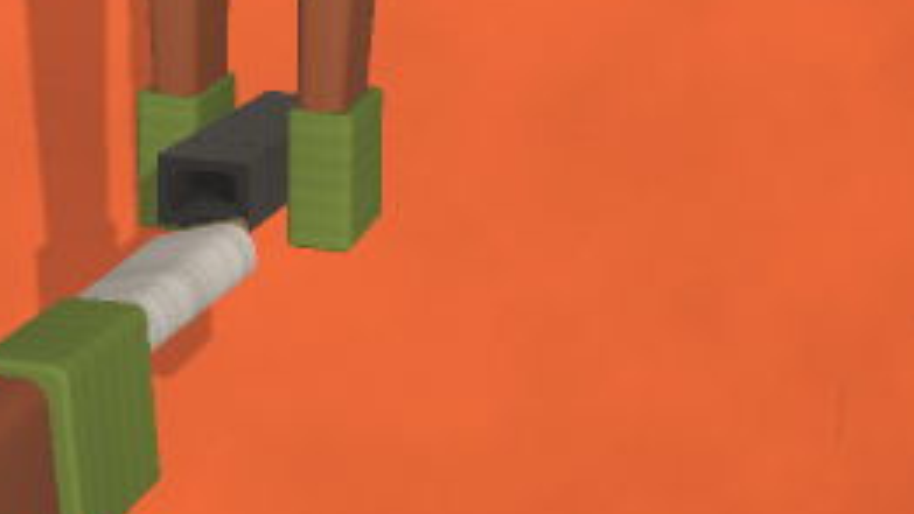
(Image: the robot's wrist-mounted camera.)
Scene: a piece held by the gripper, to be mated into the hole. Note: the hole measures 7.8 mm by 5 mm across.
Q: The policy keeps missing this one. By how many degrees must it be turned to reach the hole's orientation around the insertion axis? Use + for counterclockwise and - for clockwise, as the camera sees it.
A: -16°
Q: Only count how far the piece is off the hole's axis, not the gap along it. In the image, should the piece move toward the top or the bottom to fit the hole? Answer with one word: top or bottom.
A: top
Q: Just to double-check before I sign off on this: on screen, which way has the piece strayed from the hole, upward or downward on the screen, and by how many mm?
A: Downward, 4.8 mm
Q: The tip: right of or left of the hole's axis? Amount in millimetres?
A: right, 2.3 mm
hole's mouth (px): (202, 194)
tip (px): (221, 241)
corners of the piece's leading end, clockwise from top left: (186, 227), (246, 216), (257, 254), (197, 265)
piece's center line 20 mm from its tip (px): (154, 293)
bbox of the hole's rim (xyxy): [168, 168, 236, 220]
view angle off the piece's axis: 25 deg
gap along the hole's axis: 1.1 mm
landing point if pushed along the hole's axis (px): (224, 238)
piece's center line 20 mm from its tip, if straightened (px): (154, 293)
